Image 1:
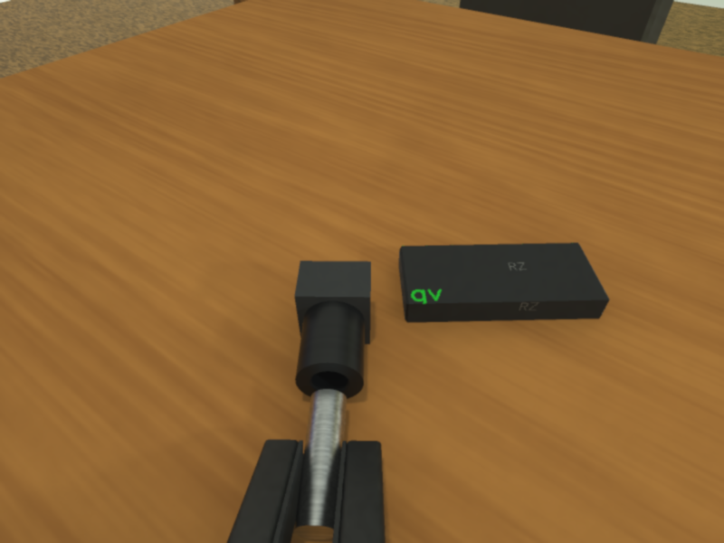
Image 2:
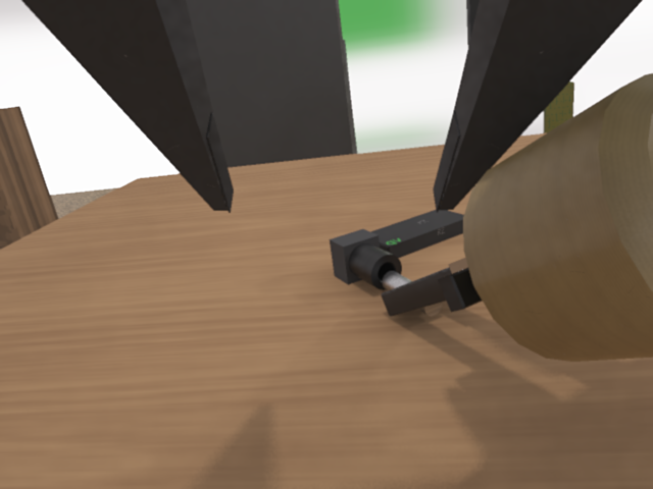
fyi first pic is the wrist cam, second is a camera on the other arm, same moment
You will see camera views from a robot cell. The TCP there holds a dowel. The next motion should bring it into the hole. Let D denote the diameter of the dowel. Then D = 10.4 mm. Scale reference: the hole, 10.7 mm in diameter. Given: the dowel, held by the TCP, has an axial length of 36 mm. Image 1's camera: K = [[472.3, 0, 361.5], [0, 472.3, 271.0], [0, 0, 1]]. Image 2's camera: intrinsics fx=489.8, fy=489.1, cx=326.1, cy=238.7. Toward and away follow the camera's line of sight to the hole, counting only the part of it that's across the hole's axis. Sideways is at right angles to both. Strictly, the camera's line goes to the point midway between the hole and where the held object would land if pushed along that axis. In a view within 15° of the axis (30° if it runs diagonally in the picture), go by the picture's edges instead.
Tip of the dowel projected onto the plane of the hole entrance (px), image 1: [329, 389]
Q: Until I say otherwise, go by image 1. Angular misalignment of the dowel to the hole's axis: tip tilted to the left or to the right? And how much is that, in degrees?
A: 1° right
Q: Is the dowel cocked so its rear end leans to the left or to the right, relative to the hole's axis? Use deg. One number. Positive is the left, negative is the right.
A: 1
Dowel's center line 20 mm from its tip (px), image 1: [322, 466]
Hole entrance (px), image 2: [386, 272]
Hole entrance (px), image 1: [329, 382]
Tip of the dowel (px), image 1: [328, 398]
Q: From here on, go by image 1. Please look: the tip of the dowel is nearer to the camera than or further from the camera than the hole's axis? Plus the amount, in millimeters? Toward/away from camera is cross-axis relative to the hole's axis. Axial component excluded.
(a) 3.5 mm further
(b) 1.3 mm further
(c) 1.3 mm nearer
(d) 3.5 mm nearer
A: a
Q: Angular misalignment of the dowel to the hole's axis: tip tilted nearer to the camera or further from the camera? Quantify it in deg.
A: 1° nearer
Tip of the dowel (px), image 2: [390, 280]
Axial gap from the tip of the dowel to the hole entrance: 3.2 mm
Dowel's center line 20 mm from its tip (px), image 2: [413, 293]
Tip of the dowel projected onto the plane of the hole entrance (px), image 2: [387, 278]
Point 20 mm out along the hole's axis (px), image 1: [324, 448]
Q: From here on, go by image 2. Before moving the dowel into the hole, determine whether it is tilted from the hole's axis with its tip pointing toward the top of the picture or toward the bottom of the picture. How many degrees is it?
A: 1° up
